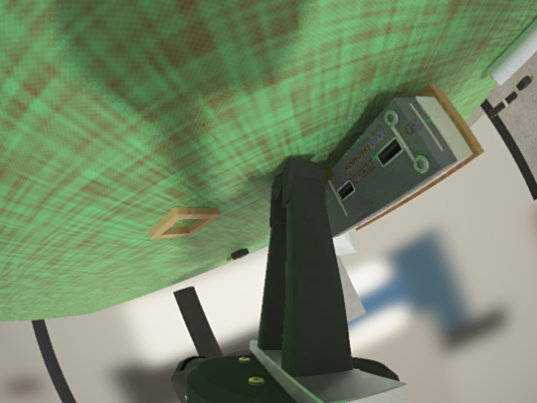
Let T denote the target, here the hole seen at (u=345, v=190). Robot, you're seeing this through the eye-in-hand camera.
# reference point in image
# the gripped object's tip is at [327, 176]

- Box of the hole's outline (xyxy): [337, 180, 354, 200]
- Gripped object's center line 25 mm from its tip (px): [285, 186]
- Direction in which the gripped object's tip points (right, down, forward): [0.90, -0.20, 0.38]

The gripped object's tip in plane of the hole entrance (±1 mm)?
Yes
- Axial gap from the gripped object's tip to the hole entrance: 1 mm
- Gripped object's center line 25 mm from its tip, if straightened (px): [287, 188]
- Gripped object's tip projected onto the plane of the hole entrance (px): [328, 176]

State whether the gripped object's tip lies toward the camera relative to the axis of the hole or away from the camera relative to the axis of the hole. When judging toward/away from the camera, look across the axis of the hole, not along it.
Away

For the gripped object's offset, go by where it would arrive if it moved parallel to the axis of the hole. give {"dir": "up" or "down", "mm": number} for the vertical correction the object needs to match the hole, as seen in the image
{"dir": "down", "mm": 10}

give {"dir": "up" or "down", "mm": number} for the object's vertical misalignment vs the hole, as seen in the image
{"dir": "up", "mm": 10}

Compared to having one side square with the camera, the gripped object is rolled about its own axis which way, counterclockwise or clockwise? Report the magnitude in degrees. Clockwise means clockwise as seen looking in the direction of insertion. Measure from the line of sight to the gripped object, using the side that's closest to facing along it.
Counterclockwise, 24°

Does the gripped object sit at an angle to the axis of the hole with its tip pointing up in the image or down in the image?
Down

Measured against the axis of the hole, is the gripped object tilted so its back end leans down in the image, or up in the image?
Up

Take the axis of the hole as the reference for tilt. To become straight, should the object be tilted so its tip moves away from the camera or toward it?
It should be tilted so its tip moves away from the camera.

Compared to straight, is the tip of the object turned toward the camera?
Yes
